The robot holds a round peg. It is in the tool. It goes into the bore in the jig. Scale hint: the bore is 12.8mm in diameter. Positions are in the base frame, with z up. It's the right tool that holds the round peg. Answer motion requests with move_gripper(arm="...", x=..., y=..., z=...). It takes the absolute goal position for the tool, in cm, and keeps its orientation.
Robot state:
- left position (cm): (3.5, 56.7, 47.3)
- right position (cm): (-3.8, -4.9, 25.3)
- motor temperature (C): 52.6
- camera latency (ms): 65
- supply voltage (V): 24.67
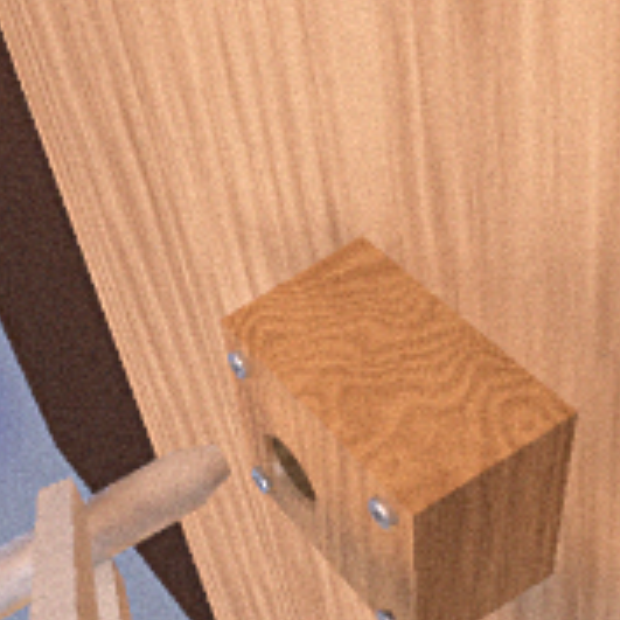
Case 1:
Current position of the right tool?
(-3.8, -4.9, 25.3)
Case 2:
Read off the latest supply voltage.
24.67 V
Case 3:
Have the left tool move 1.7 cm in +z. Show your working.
Now at (3.5, 56.7, 47.3)
Move by (0.0, 0.0, 1.7)
x: 3.5 + 0.0 = 3.5
y: 56.7 + 0.0 = 56.7
z: 47.3 + 1.7 = 49.0
Final answer: move_gripper(arm="left", x=3.5, y=56.7, z=49.0)
